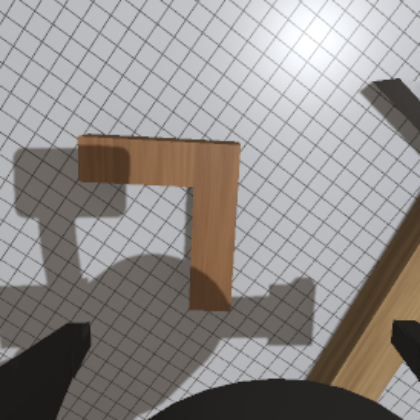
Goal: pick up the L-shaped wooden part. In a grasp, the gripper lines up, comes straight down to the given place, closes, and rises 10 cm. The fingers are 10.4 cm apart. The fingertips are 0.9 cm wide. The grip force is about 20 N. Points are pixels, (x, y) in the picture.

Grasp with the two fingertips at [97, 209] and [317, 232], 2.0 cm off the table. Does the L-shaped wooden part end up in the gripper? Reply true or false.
false
